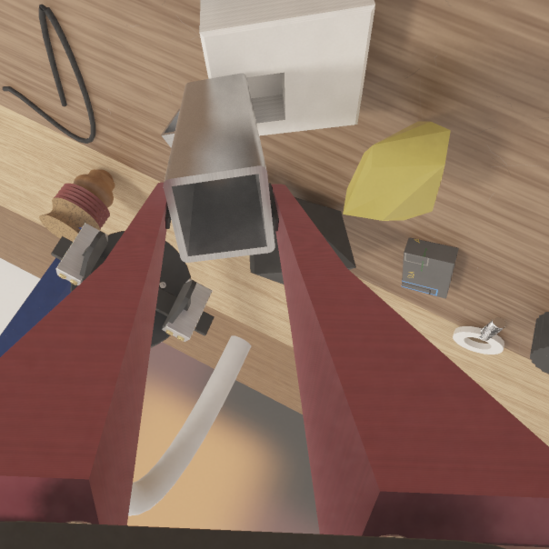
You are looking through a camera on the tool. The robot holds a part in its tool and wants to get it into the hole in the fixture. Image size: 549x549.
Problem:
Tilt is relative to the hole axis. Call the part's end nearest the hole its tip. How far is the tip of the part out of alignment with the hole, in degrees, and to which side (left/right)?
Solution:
2 degrees, left
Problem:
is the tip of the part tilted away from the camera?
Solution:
yes
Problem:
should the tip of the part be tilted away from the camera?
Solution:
no
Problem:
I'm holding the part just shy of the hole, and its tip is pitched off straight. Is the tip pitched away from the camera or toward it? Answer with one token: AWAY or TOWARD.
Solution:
AWAY
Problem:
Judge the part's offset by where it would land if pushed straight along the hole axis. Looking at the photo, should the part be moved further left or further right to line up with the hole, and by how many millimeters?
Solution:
Further right, 18 mm
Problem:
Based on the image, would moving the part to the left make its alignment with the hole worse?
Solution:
Yes
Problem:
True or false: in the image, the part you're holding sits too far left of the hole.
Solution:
True
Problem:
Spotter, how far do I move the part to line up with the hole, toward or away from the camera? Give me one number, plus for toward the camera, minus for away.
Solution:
-3 mm
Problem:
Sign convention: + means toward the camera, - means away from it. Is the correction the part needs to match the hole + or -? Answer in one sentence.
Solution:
The correction is -.
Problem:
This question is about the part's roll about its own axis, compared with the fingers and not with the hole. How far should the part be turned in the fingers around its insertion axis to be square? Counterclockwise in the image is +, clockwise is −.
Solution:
-10°
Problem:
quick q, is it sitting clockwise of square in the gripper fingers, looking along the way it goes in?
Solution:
no
